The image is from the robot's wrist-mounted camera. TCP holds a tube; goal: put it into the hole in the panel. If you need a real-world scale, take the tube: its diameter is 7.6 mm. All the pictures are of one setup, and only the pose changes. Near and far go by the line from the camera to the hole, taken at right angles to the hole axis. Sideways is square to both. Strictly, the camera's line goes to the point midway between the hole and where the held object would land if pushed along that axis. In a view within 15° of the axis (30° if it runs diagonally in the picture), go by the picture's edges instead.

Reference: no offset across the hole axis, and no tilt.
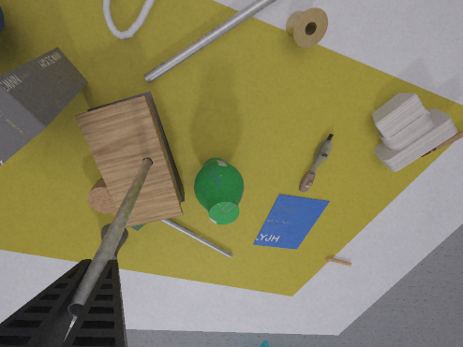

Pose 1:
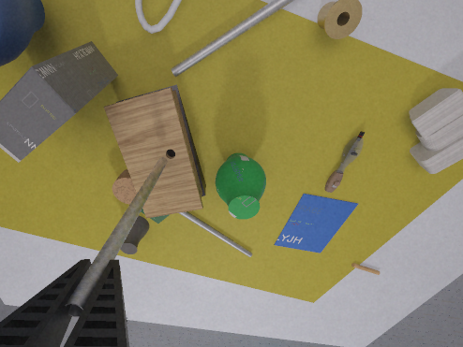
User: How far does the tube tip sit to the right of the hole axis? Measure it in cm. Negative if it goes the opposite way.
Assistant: -0.50
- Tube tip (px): (162, 161)
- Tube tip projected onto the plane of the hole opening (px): (165, 157)
